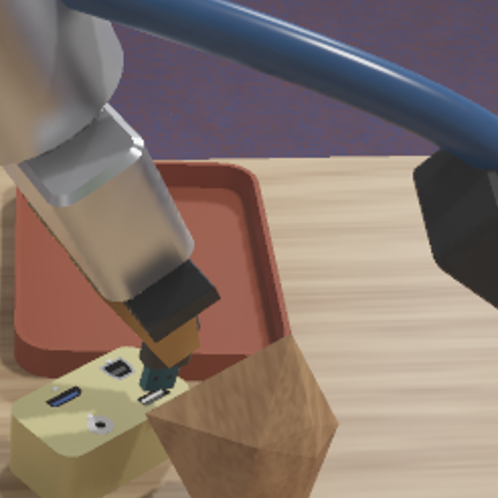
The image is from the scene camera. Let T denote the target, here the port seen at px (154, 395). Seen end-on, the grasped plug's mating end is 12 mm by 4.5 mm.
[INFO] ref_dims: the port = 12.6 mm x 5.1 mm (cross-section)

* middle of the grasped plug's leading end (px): (156, 386)
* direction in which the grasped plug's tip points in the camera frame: [-0.18, 0.73, 0.66]
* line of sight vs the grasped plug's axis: 52°
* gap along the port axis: 11 mm
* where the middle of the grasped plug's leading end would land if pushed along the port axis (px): (153, 410)
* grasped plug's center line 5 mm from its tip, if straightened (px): (157, 375)
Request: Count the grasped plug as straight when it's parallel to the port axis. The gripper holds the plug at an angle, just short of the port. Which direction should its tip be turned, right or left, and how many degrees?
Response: Right, 8 degrees
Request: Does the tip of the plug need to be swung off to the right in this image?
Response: Yes.
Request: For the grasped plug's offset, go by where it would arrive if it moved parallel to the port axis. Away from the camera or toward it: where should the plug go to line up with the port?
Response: Away from it
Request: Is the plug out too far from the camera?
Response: No
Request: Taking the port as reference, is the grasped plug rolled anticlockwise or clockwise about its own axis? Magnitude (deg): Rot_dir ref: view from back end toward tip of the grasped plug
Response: 17° clockwise
